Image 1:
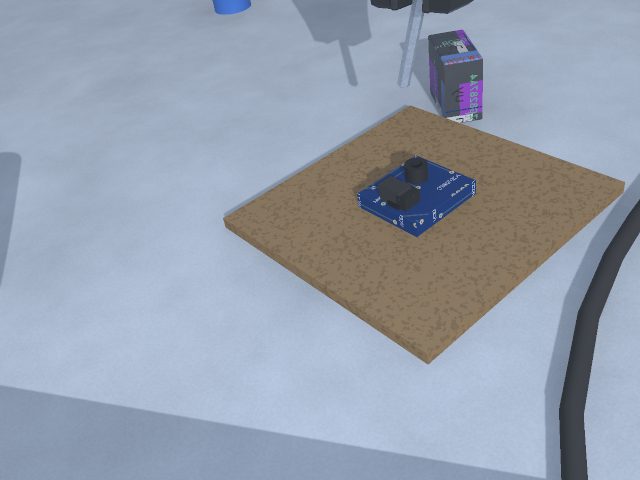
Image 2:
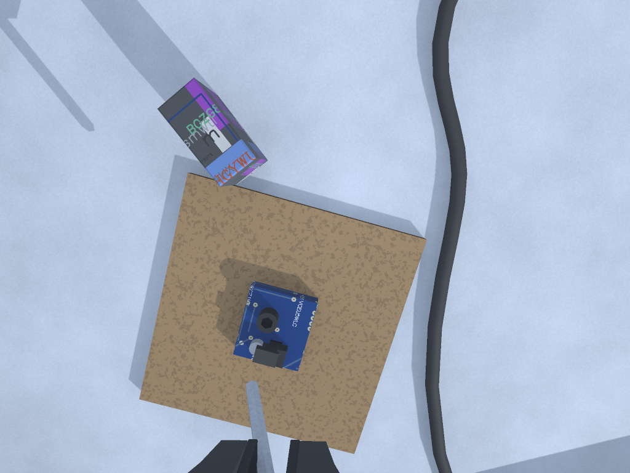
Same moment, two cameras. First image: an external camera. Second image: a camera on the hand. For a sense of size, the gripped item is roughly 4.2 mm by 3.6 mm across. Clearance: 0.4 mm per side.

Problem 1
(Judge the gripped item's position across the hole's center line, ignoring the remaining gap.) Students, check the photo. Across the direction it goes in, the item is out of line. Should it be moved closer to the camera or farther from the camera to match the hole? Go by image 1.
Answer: Farther
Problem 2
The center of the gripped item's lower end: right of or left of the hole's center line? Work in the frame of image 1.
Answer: left
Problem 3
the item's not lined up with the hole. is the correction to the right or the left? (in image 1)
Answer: to the right
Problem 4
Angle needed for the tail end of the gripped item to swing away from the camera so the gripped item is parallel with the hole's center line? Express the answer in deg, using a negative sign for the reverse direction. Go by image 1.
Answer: 11
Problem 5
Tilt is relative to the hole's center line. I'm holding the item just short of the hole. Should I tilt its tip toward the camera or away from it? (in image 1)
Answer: Toward the camera.
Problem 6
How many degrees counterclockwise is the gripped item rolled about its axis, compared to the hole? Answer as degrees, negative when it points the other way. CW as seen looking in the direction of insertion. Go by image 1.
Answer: 15
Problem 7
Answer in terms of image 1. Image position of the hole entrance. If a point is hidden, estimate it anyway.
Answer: (415, 163)
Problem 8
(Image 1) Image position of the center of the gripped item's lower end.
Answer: (403, 84)
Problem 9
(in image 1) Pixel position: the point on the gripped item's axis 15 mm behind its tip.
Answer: (410, 46)
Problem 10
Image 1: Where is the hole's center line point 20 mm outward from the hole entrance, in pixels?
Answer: (412, 115)
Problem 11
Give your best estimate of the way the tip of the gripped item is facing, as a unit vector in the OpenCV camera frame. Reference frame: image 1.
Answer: [-0.06, 0.63, 0.78]
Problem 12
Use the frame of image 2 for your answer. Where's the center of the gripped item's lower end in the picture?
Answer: (251, 385)
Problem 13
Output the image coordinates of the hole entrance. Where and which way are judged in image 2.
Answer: (266, 323)
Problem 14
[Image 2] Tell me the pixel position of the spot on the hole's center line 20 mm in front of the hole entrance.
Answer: (258, 346)
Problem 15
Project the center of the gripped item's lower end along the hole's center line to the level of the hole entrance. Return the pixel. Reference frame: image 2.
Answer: (267, 336)
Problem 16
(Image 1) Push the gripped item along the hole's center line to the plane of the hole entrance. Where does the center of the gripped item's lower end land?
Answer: (409, 172)
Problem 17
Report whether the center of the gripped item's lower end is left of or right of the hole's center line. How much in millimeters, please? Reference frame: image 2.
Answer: right, 1.8 mm
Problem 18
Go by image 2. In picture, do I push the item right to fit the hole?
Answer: No
